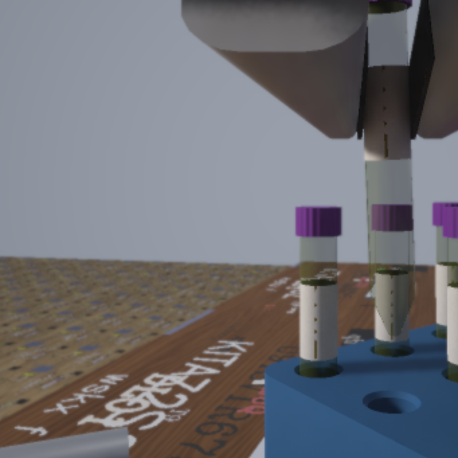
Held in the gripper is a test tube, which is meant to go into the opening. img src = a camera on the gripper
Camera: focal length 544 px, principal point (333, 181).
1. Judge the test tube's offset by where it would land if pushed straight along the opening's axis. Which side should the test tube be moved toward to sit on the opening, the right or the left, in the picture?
left
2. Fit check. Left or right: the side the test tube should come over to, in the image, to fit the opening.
Left
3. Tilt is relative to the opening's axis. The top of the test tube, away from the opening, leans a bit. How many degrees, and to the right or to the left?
2° to the left
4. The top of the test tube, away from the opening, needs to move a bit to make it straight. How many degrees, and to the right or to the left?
2° to the right
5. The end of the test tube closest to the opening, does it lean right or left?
It leans right.
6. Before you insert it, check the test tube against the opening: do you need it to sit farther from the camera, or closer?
Farther
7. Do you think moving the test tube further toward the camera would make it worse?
Yes
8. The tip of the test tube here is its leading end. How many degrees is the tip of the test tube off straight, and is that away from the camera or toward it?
5°, away from the camera
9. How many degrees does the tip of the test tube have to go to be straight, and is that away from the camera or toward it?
5°, toward the camera
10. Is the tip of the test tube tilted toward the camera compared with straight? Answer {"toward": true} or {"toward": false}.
{"toward": false}
